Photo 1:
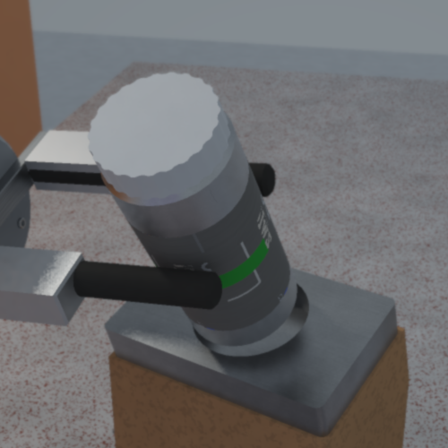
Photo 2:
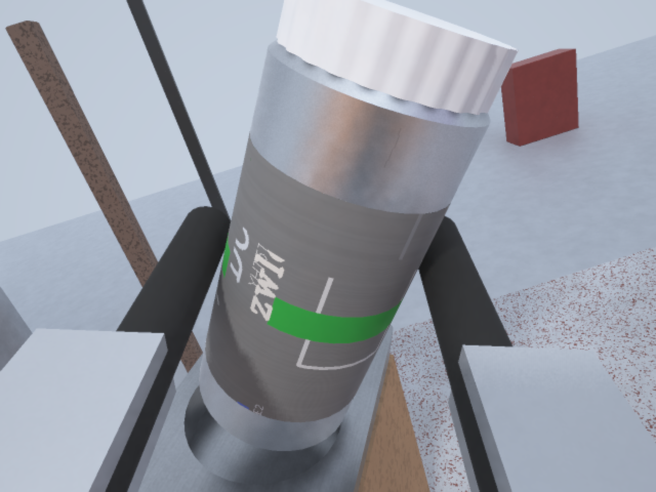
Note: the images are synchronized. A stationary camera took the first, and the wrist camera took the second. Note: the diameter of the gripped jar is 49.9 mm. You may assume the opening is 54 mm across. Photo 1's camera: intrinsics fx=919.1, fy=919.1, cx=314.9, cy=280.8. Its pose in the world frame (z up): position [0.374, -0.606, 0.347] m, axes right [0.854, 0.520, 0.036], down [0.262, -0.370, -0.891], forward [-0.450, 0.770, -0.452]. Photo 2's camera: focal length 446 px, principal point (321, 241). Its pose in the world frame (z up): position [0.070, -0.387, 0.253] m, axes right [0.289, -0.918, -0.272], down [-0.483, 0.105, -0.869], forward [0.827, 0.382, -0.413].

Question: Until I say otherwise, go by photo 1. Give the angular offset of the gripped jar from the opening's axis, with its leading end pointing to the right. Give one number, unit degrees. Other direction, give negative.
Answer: 8

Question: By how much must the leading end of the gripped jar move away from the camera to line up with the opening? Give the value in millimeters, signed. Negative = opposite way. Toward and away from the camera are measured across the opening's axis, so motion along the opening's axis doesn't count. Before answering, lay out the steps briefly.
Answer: Photo 1: leading end at (243, 299), opening at (250, 312)
Photo 2: leading end at (275, 384), opening at (264, 408)
Let g be the gap along the axis, d the offset away from photo 1's camera, and s the offset to the right in photo 1
s ≈ -1.7 mm
In photo 1 it looks 6.6 mm out along the axis: 0.73 g + 0.68 d = 6.6
In photo 2 it looks 3.8 mm across the axis (right is positive): -0.95 d - 0.3 s = 3.8
Solving: g = 12.3 mm, d = -3.5 mm
=> 3.5

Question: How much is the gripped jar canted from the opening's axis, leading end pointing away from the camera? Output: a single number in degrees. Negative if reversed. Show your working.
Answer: If it were straight, the gripped jar would be seen about 48° from end-on
It's seen about 36° from end-on
Its rear end leans 48 - 36 = 12° nearer to the camera, so its leading end points further from the camera
=> 12
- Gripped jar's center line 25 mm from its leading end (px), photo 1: (227, 268)
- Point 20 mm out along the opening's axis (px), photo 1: (242, 280)
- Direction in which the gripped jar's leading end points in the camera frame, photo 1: [0.20, 0.54, 0.82]
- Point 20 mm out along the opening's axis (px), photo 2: (262, 367)
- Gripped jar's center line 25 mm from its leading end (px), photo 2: (293, 330)
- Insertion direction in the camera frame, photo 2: [-0.03, 0.86, 0.51]
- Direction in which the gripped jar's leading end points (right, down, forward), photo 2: [-0.28, 0.82, 0.51]
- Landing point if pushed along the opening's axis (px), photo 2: (276, 408)
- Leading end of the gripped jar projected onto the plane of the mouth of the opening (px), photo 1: (248, 318)

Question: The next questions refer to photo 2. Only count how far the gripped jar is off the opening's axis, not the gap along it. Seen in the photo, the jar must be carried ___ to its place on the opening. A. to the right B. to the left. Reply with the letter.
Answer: B
